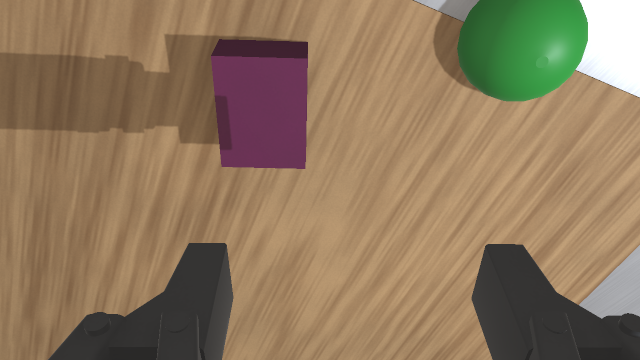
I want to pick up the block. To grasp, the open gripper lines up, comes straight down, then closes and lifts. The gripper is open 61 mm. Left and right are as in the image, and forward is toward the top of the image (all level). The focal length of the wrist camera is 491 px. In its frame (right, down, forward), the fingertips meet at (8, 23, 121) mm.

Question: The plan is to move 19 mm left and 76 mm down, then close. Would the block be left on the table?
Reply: No

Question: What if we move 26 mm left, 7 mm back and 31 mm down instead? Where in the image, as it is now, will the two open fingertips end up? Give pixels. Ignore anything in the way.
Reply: (160, 216) and (360, 217)

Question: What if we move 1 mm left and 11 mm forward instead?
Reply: (222, 239) and (482, 241)

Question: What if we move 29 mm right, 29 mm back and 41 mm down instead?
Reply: (339, 246) and (513, 247)

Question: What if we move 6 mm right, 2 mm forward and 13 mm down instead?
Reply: (259, 231) and (488, 232)
